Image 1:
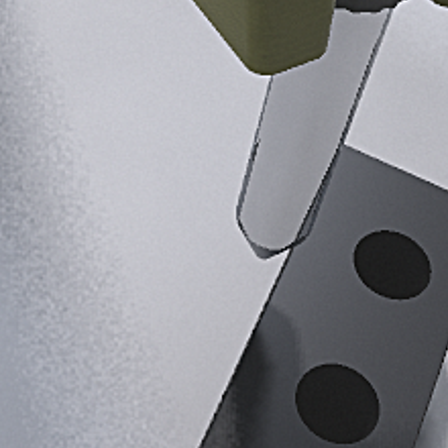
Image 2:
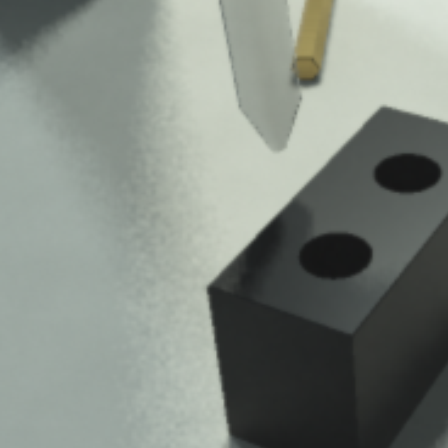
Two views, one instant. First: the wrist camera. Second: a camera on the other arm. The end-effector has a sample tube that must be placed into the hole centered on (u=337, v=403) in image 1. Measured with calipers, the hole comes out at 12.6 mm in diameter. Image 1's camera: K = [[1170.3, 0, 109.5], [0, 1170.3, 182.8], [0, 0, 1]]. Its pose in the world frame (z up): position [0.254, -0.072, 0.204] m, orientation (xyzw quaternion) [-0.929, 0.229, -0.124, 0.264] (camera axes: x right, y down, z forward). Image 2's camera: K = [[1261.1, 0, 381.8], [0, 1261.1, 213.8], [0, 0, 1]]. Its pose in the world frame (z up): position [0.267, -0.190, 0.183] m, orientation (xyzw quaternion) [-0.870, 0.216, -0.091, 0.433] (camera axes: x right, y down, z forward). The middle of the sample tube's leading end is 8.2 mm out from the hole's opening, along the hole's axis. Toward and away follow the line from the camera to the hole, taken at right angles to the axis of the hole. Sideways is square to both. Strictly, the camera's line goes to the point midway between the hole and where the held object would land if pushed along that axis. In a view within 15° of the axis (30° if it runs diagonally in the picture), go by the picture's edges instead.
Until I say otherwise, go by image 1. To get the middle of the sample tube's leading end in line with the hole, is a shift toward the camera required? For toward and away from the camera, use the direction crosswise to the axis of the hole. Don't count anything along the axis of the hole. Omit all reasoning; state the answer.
Yes
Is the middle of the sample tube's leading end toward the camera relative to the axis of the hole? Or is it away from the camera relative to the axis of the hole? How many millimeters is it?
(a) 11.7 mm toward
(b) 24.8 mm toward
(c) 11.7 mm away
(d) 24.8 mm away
c
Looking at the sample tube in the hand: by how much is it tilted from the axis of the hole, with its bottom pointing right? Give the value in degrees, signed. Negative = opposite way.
3
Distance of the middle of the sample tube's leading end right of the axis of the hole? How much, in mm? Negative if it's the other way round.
-19.9
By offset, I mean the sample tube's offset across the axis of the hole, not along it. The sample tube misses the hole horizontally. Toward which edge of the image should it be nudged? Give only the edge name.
right
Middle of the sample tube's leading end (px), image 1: (263, 251)
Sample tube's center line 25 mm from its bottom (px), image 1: (293, 155)
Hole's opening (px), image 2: (335, 255)
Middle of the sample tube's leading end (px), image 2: (278, 147)
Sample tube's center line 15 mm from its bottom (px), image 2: (265, 75)
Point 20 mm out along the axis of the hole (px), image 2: (329, 158)
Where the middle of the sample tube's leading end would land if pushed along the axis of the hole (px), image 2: (281, 184)
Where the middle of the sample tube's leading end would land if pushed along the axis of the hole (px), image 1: (251, 277)
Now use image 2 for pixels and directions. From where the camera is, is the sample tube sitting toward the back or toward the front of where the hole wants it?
back
